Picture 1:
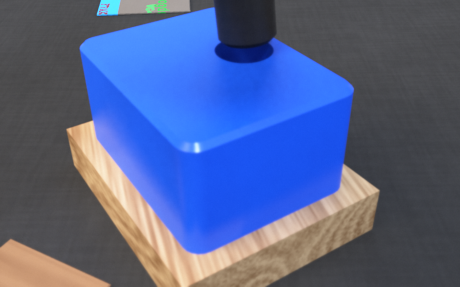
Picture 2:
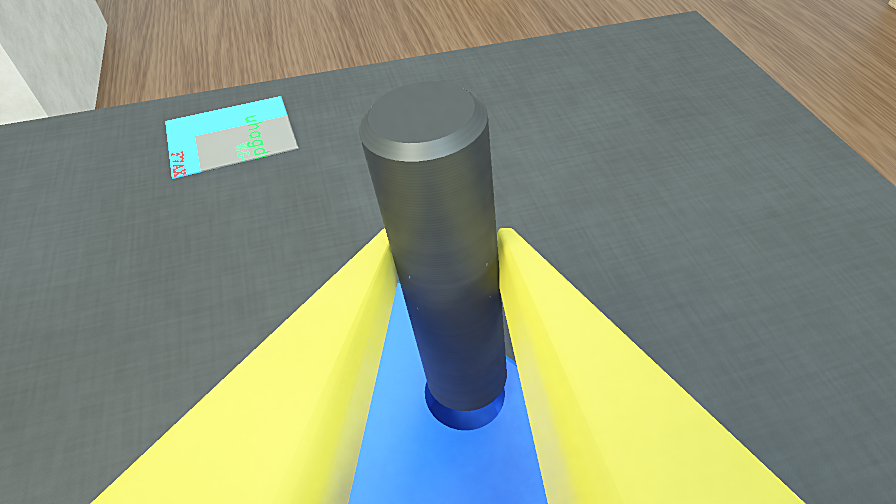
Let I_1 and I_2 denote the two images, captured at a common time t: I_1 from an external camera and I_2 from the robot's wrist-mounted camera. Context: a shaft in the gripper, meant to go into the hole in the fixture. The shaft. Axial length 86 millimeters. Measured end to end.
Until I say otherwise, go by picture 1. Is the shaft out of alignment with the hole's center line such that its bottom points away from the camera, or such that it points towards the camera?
Towards
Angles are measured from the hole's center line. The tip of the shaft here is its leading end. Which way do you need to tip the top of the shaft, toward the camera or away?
toward
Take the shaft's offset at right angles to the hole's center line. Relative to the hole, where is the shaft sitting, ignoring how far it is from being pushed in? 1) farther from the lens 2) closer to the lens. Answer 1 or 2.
1
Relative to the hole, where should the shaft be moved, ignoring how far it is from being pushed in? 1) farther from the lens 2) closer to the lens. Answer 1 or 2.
2
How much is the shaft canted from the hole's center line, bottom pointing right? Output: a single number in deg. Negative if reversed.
5
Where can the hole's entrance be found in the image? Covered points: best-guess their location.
[244, 49]
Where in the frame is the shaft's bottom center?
[247, 39]
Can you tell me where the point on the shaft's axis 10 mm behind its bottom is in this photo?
[245, 13]
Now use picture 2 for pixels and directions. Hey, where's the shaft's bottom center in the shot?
[467, 377]
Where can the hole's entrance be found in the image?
[464, 391]
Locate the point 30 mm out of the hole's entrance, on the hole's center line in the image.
[467, 334]
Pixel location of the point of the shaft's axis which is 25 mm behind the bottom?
[458, 324]
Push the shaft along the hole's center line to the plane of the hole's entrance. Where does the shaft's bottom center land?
[467, 382]
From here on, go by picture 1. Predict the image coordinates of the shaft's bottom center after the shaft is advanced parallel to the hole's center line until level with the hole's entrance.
[247, 46]
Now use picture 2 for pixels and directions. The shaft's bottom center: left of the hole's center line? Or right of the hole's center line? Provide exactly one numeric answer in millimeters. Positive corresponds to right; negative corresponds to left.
0.5
